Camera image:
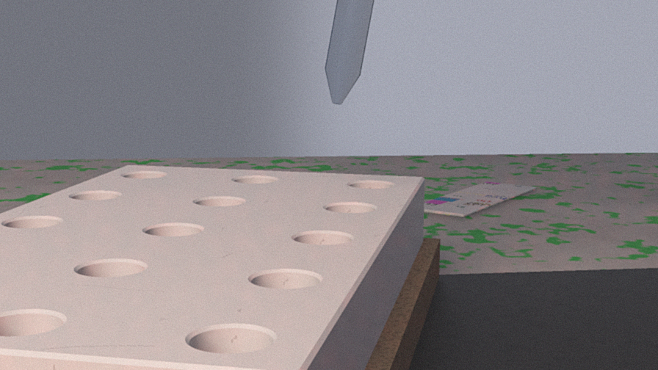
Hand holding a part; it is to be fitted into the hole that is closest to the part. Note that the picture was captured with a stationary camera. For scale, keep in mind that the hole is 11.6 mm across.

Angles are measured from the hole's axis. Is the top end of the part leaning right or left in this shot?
Right.
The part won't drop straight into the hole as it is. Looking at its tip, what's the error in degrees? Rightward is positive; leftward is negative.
-10°
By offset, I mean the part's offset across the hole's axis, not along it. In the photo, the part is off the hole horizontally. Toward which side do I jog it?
The right side
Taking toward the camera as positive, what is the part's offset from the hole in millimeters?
-4 mm
